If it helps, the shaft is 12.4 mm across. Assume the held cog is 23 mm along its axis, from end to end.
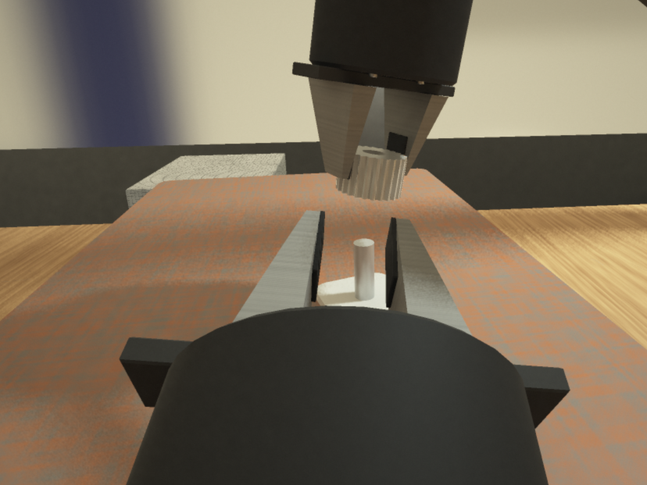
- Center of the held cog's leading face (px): (368, 191)
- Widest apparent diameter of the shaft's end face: 21 px
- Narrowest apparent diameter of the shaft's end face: 8 px
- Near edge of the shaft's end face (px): (363, 246)
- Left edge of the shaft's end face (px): (353, 242)
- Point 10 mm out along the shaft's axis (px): (363, 226)
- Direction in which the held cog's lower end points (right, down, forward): [-0.15, 0.95, 0.28]
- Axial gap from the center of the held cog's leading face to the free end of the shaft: 32.6 mm
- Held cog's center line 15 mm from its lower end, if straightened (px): (367, 165)
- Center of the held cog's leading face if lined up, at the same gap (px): (362, 190)
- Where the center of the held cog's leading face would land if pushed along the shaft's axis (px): (368, 243)
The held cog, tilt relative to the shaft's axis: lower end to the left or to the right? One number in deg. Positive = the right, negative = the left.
-9
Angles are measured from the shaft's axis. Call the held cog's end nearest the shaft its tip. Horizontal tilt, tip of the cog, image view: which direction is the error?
Left
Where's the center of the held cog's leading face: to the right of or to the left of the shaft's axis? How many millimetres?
3.0 mm right
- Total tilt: 9°
